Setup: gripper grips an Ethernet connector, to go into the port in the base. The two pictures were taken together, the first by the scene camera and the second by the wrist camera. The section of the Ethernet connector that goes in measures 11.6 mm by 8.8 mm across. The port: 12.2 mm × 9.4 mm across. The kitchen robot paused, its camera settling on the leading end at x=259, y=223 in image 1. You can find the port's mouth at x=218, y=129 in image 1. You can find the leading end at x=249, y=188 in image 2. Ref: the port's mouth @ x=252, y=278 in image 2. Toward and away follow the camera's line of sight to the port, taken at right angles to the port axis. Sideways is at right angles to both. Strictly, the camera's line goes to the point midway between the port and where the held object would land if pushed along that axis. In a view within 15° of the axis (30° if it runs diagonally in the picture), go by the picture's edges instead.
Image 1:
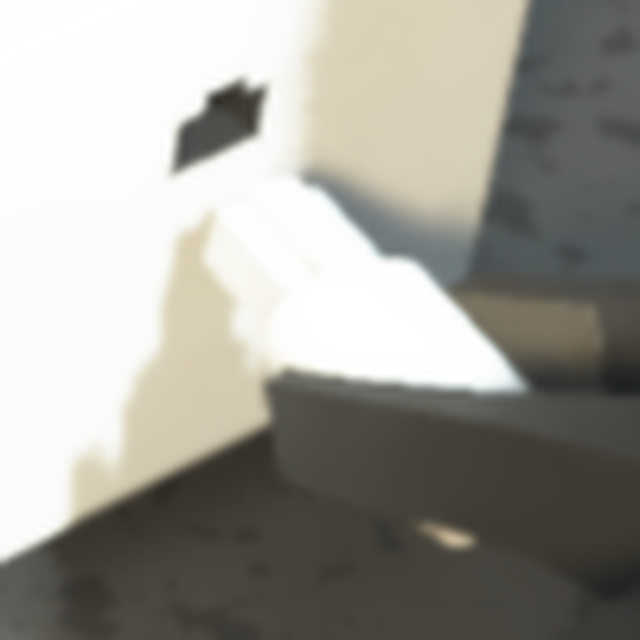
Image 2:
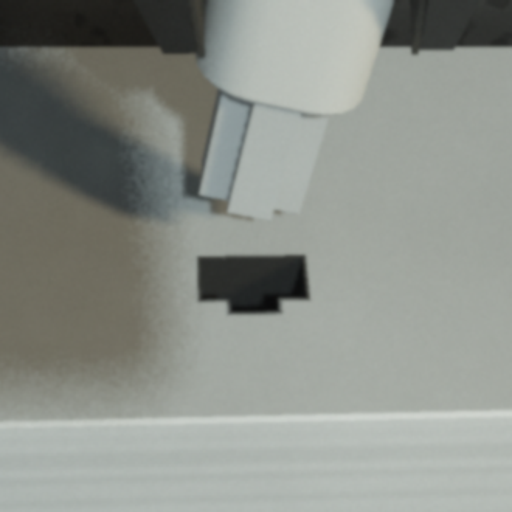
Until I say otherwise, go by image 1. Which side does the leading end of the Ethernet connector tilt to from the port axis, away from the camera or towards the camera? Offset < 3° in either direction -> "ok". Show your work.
If it were straight, the Ethernet connector would be seen about 60° from end-on
It's seen about 53° from end-on
Its back end leans 60 - 53 = 7° towards the camera, so its leading end points away from the camera
So: away
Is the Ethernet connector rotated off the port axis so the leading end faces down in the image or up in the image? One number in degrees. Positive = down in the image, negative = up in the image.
-8
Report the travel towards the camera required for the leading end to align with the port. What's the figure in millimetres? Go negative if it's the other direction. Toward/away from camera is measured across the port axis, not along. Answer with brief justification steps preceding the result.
Image 1: leading end at x=259, y=223, port at x=218, y=129
Image 2: leading end at x=249, y=188, port at x=252, y=278
Let g be the gap along the axis, d the offset away from image 1's camera, and s the offset downward in image 1
s ≈ 5.0 mm
In image 1 it looks 8.9 mm out along the axis: 0.86 g + 0.52 d = 8.9
In image 2 it looks -0.5 mm across the axis (right is positive): -0.73 d + 0.69 s = -0.5
Solving: g = 7.1 mm, d = 5.4 mm
So: 5.4
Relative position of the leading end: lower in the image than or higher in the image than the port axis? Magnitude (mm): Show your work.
Leading end at x=259, y=223, port at x=218, y=129
Gap along the axis ≈ 7.2 mm
Pushed straight in, it lands at x=210, y=184
Its miss has a component of 49.0 px down in the image
Scale that way ≈ 9.89 px/mm
Offset = 49.0 / 9.89 = 5.0 mm
So: lower, 5.0 mm
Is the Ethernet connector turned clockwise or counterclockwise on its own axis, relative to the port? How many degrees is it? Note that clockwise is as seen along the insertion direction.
clockwise, 4°
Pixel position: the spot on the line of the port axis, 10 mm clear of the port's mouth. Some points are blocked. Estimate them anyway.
x=288, y=183
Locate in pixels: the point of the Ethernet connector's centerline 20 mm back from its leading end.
x=370, y=349
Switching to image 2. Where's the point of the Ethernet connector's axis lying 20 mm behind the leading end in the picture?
x=290, y=34
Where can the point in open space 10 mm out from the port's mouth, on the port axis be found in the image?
x=254, y=209
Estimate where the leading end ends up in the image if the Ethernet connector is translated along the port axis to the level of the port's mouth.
x=249, y=236
